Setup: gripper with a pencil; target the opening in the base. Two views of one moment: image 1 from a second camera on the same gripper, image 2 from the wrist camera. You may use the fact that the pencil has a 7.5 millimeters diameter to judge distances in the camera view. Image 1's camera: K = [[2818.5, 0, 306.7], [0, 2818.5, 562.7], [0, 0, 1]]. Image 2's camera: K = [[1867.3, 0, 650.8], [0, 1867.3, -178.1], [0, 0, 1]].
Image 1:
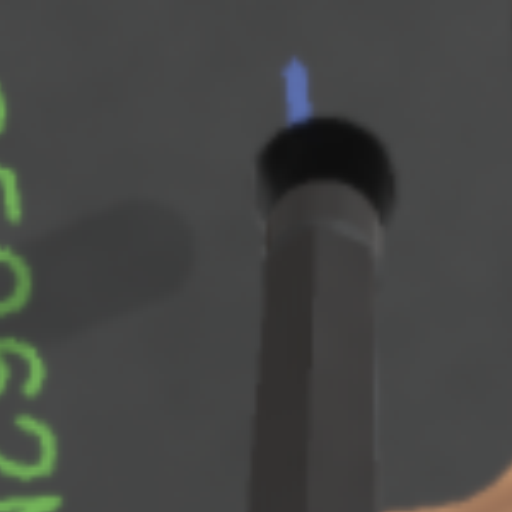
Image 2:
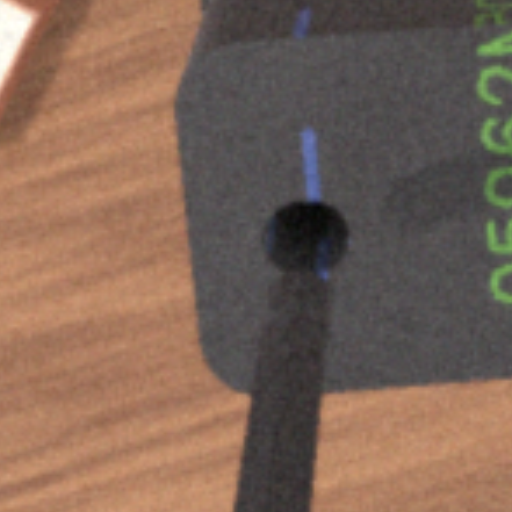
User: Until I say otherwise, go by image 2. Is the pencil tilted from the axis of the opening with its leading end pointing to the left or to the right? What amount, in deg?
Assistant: Left, 1 degree

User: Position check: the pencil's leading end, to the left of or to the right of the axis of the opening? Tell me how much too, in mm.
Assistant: Right, 0.1 mm

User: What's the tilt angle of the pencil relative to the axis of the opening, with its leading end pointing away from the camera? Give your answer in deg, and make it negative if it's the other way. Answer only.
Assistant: -1

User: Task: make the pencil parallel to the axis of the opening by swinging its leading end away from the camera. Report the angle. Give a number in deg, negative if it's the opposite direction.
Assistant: +1

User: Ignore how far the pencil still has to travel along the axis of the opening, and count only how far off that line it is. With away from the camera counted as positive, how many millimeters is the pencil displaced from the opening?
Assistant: 1.0 mm

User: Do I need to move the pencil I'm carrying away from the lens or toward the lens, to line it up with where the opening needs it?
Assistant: I need to move it toward the lens.
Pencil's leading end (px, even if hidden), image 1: [323, 230]
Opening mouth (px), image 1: [323, 187]
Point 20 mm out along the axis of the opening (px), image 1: [324, 294]
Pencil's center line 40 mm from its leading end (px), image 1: [316, 483]
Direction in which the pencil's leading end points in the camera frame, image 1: [0.01, -0.44, 0.90]
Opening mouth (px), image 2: [307, 239]
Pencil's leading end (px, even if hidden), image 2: [300, 294]
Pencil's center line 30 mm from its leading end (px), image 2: [279, 456]
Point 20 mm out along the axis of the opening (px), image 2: [293, 328]
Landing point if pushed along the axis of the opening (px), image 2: [307, 246]
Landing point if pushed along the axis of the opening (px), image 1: [322, 174]
